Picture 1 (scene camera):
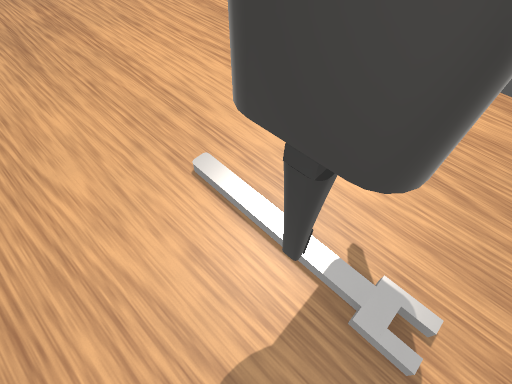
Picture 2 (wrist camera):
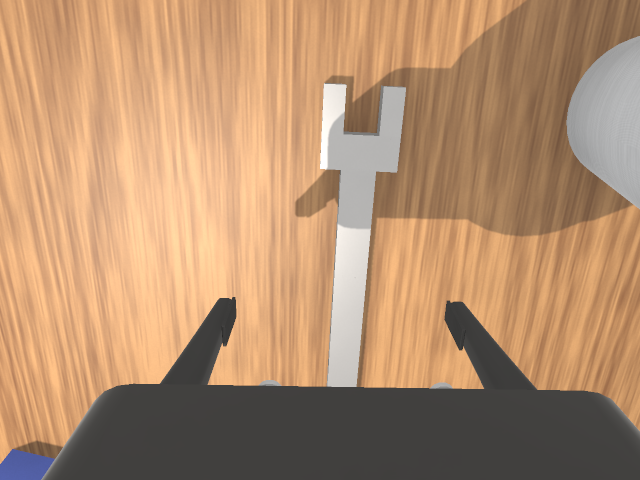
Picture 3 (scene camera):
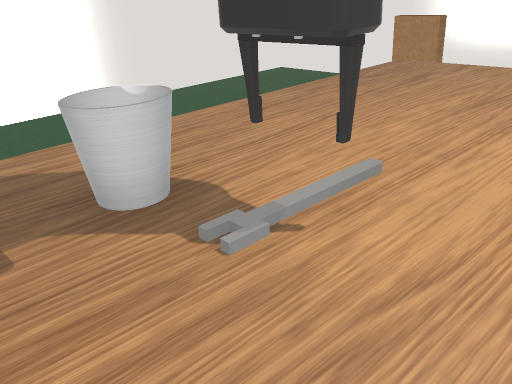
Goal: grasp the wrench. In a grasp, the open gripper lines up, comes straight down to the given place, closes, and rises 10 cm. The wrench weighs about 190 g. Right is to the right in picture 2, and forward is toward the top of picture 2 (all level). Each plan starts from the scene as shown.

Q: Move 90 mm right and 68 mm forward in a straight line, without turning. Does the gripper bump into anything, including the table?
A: Yes.

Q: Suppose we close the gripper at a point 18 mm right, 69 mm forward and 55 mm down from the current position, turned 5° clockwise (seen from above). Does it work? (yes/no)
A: yes

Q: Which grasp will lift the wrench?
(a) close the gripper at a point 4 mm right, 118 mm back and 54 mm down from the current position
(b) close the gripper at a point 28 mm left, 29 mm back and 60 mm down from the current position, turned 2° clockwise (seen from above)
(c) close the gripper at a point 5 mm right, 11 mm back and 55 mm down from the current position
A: (c)

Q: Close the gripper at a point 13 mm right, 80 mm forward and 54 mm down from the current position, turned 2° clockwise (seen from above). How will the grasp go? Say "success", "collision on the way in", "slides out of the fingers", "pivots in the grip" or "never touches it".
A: never touches it

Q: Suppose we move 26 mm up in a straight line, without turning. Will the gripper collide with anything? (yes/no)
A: no

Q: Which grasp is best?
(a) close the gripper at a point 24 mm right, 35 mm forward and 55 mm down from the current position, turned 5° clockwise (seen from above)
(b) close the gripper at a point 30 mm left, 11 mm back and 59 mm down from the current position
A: (a)

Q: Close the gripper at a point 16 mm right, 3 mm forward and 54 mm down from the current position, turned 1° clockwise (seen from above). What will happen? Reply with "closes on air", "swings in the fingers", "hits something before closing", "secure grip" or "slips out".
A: secure grip

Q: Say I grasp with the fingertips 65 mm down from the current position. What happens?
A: A finger hits the table on the way in.

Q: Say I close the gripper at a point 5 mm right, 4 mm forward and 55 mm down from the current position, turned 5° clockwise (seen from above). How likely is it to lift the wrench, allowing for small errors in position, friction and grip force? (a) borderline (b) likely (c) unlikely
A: b
